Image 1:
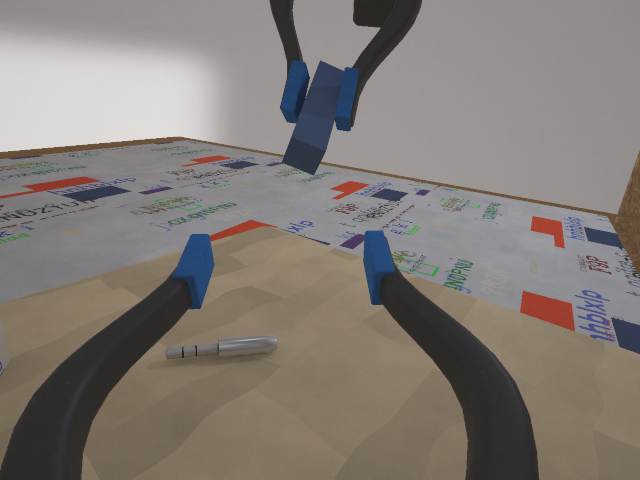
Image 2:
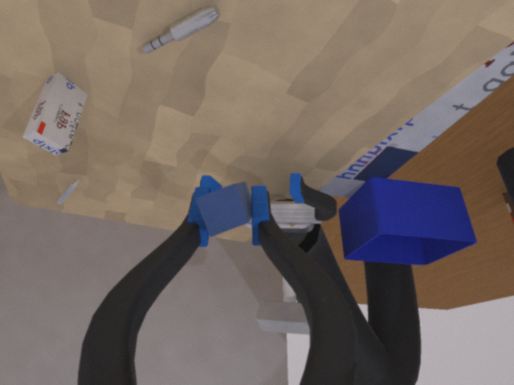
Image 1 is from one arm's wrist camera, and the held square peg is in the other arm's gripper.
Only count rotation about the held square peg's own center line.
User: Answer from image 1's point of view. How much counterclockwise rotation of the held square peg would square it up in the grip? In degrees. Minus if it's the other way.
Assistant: 20
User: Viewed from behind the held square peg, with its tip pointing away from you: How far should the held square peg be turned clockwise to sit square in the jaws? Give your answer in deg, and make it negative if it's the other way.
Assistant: 20
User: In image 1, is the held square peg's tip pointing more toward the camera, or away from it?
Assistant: toward
